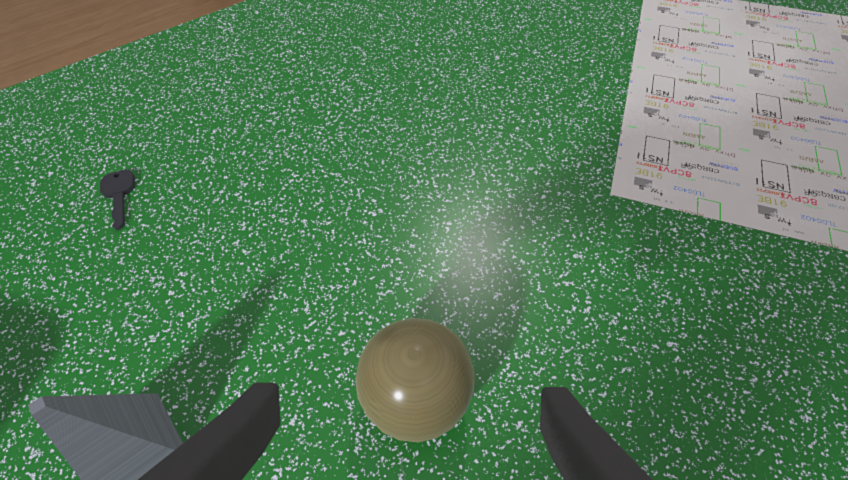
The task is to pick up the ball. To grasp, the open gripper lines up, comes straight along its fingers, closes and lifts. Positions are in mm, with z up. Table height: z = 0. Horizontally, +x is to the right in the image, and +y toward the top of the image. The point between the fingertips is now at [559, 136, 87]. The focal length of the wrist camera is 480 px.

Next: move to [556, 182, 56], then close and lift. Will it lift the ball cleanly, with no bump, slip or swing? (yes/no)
no

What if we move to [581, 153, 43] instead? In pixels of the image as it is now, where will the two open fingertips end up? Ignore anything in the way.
[361, 395] and [566, 399]

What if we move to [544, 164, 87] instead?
[251, 328] and [486, 331]

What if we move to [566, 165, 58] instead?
[325, 356] and [534, 359]
